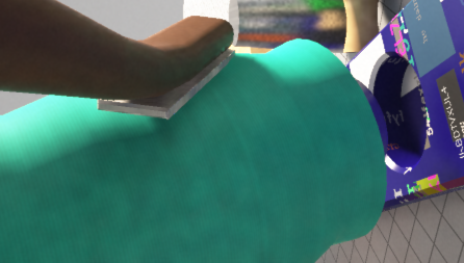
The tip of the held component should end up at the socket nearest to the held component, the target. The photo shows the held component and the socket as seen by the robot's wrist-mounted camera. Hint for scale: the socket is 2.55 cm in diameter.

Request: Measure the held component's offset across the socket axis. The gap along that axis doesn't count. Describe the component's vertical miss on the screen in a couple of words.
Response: Too far down

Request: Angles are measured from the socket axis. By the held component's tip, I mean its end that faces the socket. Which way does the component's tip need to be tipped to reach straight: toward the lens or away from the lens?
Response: Toward the lens, by 14°.

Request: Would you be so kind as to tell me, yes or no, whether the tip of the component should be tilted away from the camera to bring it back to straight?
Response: No

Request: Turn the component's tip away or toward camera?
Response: toward

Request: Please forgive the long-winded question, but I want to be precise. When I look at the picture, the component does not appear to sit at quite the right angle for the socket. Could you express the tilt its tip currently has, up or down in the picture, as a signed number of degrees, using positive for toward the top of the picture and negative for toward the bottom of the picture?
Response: +11°

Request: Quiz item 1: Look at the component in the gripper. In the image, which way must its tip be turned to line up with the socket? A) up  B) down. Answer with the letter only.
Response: B

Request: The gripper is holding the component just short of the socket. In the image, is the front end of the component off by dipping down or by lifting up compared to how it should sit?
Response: up

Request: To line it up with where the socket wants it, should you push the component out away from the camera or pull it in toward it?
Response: Push out
